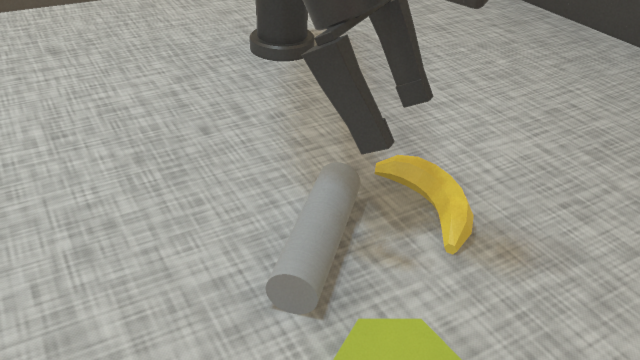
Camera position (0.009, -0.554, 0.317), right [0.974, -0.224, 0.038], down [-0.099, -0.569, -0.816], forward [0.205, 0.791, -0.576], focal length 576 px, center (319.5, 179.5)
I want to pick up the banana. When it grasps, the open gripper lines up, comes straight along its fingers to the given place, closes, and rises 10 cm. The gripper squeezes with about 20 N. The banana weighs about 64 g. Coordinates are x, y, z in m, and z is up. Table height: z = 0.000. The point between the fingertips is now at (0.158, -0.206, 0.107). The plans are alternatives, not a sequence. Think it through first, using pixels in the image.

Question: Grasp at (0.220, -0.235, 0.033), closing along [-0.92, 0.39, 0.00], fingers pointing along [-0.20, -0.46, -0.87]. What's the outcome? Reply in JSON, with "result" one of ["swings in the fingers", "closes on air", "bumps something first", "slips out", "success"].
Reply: Open fingertips: (430, 210) and (519, 223)
Their height above the table: 0.033 m
Way in: clear.
Between the pads: nothing. They close 0.006 m short of it.
Answer: {"result": "closes on air"}

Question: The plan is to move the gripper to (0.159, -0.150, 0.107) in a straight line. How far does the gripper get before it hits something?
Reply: Path of the gripper's tip: (399, 123) to (378, 89)
Height above the table: 0.107 m to 0.107 m
Nothing is in the way.
Answer: All the way

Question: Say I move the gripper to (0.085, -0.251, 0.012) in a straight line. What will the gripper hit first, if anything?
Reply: Path of the gripper's tip: (399, 123) to (312, 271)
Height above the table: 0.107 m to 0.012 m
After 0.086 m, a finger hits the plastic rod at (298, 260).
Answer: The plastic rod
